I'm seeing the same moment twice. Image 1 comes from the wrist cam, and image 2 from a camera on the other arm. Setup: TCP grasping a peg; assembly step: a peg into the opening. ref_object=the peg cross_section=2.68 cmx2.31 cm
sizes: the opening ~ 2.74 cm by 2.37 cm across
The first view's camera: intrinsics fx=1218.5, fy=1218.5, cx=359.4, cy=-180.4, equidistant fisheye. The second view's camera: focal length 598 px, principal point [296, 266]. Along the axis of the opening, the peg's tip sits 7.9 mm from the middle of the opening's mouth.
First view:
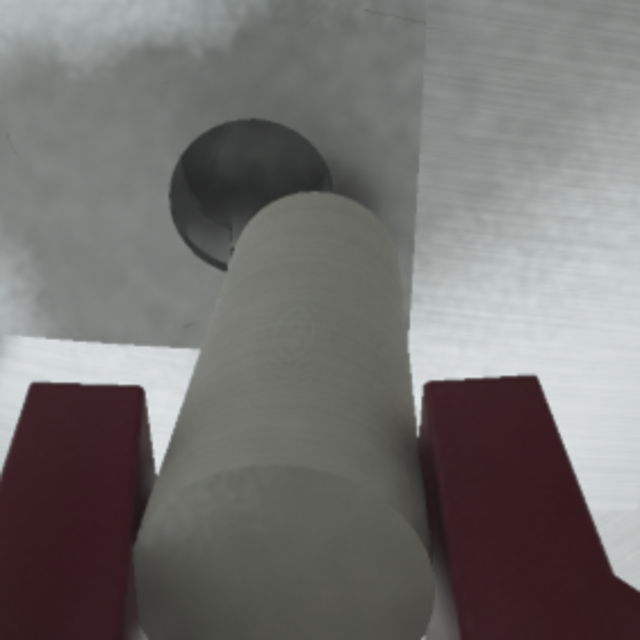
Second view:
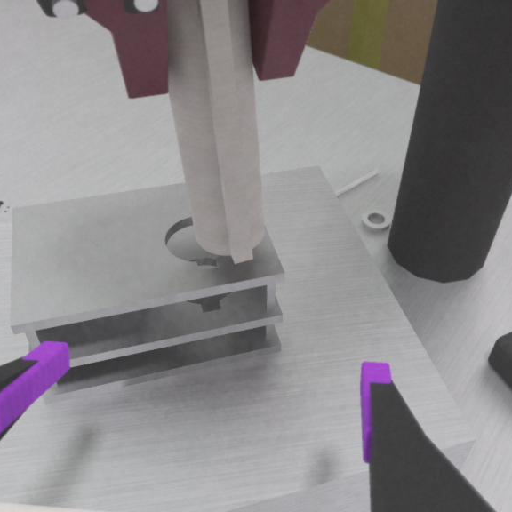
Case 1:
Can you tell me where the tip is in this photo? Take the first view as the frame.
[315, 271]
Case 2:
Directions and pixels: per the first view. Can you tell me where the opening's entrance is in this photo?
[251, 199]
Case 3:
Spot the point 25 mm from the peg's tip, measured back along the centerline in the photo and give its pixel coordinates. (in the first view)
[308, 335]
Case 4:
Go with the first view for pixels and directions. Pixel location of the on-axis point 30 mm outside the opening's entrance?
[247, 265]
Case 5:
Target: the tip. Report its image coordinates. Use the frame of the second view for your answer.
[230, 231]
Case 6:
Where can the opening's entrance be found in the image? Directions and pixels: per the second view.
[199, 237]
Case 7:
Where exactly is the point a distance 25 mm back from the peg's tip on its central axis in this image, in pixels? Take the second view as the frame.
[222, 169]
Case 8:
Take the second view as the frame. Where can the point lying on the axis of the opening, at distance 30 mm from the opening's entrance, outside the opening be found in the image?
[193, 166]
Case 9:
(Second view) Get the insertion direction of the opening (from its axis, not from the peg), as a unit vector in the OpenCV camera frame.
[-0.05, 0.71, 0.71]
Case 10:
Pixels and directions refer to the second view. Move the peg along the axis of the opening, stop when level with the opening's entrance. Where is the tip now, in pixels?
[231, 248]
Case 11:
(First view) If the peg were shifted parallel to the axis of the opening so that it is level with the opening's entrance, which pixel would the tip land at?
[314, 253]
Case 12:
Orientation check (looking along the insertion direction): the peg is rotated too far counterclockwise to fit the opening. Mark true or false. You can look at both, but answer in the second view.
True
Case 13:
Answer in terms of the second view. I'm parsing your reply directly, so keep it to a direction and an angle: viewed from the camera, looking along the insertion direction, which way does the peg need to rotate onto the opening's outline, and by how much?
clockwise 3°
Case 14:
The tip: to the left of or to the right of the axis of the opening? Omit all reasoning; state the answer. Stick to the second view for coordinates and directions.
Right
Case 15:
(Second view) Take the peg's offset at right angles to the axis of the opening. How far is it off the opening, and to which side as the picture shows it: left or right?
10 mm to the right
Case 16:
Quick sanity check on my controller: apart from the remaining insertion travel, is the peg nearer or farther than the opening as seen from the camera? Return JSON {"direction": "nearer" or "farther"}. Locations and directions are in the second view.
{"direction": "nearer"}
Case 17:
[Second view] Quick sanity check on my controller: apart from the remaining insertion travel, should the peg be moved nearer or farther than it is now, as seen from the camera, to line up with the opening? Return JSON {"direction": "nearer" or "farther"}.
{"direction": "farther"}
